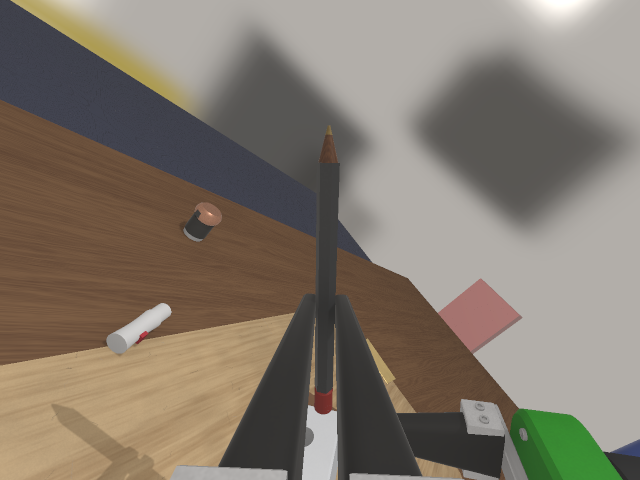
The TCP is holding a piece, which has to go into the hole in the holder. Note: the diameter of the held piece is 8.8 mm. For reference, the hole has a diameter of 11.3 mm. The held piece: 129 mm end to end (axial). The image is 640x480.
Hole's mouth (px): (302, 436)
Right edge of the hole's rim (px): (313, 436)
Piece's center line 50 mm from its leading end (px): (325, 318)
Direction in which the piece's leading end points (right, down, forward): [-0.01, 0.96, 0.28]
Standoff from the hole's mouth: 19 mm
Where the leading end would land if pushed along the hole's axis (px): (322, 438)

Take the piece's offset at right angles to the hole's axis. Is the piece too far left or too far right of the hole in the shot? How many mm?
Right, 10 mm

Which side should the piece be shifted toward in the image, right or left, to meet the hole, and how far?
Left, 10 mm

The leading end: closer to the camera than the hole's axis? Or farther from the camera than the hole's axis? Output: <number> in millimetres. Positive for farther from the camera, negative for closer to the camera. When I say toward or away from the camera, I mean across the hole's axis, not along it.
-1

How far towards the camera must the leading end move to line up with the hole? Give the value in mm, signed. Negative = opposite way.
-1
